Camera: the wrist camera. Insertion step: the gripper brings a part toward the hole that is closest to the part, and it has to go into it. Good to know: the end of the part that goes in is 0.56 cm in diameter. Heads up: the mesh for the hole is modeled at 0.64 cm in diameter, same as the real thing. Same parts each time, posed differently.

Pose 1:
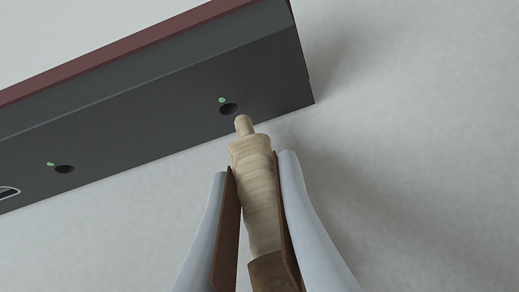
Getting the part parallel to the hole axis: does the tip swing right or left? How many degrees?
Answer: Right, 1°
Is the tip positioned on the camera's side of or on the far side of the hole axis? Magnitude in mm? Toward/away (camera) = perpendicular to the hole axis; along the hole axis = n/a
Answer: Far side, 1 mm
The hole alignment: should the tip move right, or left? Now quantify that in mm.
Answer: Left, 3 mm
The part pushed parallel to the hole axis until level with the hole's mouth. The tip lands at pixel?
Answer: (239, 109)
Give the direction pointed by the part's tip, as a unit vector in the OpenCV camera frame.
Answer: [-0.23, -0.83, 0.50]

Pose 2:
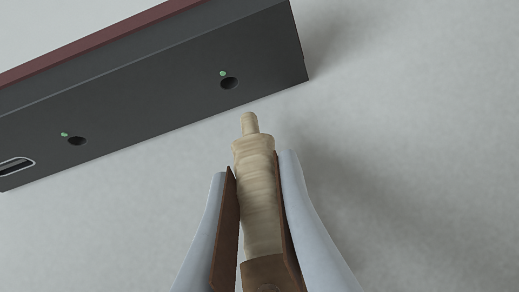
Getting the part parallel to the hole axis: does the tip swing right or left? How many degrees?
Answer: Left, 4°
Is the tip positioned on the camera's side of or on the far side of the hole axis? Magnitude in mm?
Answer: Camera's side, 3 mm
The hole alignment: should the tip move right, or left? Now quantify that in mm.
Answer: Left, 4 mm
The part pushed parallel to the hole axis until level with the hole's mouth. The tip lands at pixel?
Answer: (238, 76)
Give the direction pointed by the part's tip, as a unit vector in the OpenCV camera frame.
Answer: [-0.15, -0.87, 0.46]

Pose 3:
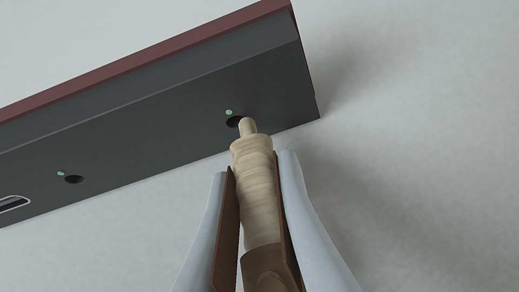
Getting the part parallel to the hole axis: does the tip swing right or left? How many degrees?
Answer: Left, 1°
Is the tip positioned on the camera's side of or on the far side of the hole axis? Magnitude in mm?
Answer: Camera's side, 1 mm
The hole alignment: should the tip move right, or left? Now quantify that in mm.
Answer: Left, 3 mm
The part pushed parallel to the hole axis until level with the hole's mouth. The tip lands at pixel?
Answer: (245, 118)
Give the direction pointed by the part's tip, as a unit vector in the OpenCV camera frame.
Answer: [-0.17, -0.78, 0.60]

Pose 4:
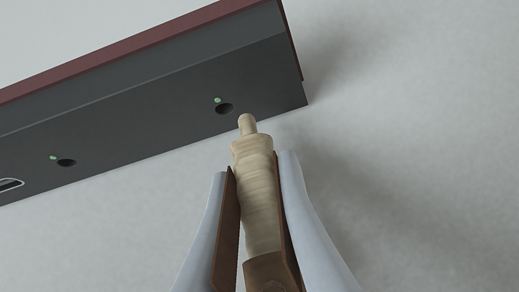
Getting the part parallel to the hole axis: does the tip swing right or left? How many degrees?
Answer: Left, 1°
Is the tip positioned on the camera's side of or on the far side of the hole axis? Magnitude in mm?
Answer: Camera's side, 3 mm
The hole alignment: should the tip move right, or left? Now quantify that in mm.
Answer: Left, 6 mm
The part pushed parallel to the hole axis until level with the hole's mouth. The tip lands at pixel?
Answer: (242, 101)
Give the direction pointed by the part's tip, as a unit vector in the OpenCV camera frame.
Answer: [-0.18, -0.85, 0.50]

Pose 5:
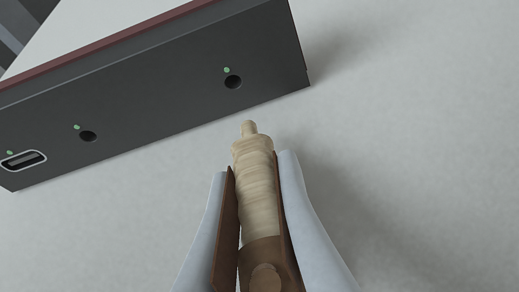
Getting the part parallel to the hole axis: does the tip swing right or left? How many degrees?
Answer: 0°
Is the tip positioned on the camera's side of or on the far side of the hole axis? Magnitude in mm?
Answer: Far side, 1 mm
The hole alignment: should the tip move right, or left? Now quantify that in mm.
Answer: Left, 3 mm
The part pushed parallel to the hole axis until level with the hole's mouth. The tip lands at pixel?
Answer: (240, 84)
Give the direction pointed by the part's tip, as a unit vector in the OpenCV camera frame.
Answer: [-0.14, -0.73, 0.67]

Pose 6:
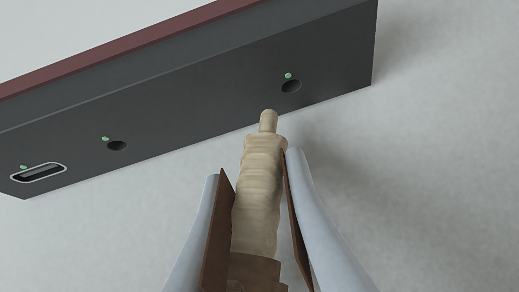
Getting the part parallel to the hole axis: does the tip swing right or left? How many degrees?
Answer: Left, 20°
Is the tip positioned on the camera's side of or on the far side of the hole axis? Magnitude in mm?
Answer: Far side, 1 mm
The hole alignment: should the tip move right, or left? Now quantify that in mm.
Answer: Right, 9 mm
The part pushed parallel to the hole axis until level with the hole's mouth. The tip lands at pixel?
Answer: (265, 96)
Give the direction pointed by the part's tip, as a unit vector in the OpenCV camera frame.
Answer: [0.14, -0.89, 0.44]

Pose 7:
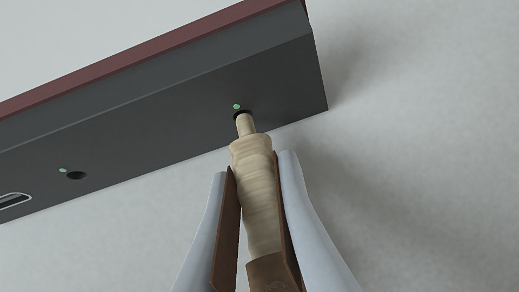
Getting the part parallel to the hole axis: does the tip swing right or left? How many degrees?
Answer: 0°
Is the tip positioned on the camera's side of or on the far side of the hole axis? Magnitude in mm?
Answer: 0 mm
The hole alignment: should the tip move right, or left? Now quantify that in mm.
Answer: 0 mm
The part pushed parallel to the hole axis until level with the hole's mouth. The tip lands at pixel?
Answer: (243, 115)
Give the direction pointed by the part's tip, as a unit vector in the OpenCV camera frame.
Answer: [-0.21, -0.85, 0.48]

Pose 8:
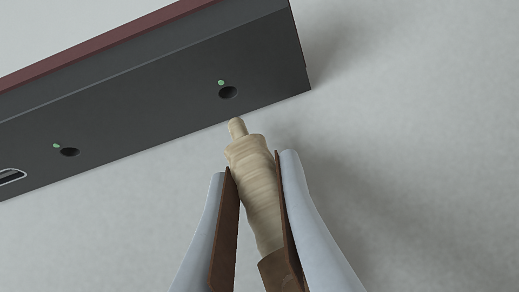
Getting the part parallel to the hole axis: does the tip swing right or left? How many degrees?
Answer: Right, 8°
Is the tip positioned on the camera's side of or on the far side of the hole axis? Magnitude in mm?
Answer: Far side, 1 mm
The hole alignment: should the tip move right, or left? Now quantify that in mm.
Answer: 0 mm
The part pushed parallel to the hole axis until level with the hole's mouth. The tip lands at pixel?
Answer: (229, 95)
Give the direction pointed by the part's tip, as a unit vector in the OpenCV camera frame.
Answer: [-0.34, -0.79, 0.52]
